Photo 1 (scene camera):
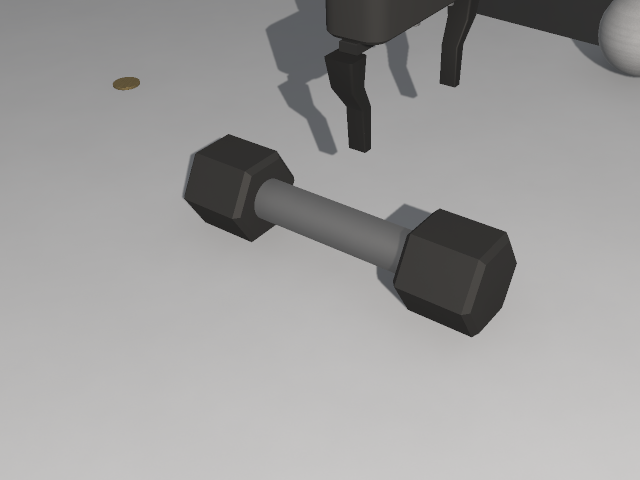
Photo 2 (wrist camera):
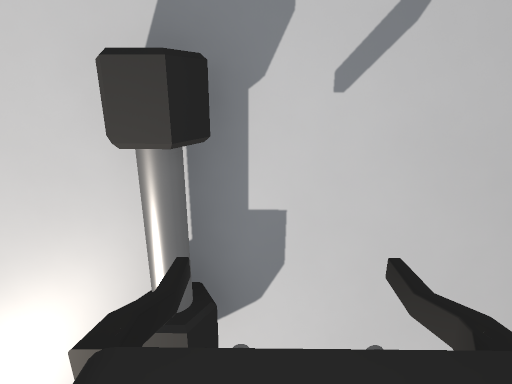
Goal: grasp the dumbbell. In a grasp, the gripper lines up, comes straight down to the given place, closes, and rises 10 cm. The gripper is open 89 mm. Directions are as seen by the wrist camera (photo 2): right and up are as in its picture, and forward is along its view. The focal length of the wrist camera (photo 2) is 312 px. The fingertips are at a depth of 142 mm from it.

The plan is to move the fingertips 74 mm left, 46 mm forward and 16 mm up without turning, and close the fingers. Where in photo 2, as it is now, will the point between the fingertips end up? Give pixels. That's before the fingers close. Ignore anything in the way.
[157, 223]

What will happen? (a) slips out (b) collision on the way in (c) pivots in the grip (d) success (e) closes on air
d
